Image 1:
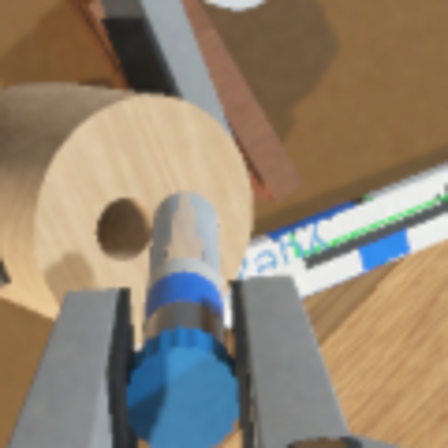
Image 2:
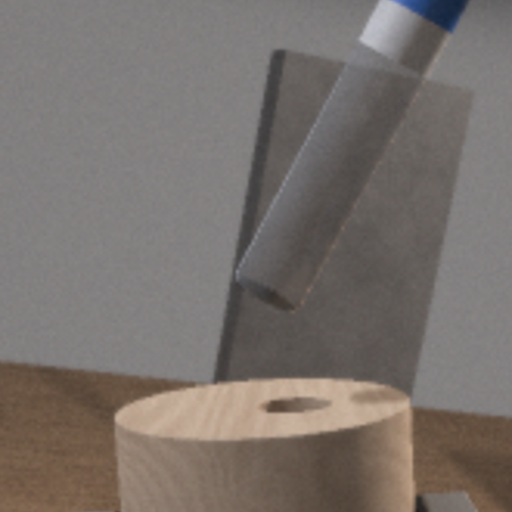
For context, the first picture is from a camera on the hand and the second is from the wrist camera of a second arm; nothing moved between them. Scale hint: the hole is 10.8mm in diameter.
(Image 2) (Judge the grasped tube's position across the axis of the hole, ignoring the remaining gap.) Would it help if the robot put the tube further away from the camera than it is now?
Yes

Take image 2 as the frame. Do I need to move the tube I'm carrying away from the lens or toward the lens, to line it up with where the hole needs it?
I need to move it away from the lens.

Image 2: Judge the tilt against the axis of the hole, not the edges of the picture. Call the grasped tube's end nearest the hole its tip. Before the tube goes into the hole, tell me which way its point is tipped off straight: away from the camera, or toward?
Away

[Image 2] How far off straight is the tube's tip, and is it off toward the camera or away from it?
9°, away from the camera

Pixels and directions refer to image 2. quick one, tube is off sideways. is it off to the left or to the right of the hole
to the left

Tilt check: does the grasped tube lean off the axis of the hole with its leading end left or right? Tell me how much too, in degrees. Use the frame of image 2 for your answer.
31° left

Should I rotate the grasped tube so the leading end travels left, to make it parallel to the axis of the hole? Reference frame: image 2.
No
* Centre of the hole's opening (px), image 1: (124, 229)
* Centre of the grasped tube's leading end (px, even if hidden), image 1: (185, 221)
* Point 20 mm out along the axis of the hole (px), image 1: (187, 247)
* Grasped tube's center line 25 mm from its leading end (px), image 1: (184, 269)
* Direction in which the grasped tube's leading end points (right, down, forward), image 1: [-0.02, -0.18, 0.98]
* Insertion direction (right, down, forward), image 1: [-0.54, -0.06, 0.84]
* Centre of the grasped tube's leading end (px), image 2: (265, 294)
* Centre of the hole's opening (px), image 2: (294, 405)
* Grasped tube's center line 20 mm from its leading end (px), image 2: (334, 166)
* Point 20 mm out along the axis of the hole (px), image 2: (286, 264)
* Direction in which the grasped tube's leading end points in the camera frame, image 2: [-0.47, 0.85, 0.25]
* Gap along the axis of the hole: 16.2 mm
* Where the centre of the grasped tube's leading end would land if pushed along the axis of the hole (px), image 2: (272, 409)
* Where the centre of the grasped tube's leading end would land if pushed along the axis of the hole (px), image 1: (134, 207)

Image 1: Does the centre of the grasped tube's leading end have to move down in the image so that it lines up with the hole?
Yes

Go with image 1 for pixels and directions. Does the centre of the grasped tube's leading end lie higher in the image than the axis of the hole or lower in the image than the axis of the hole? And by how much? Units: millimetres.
3.8 mm higher
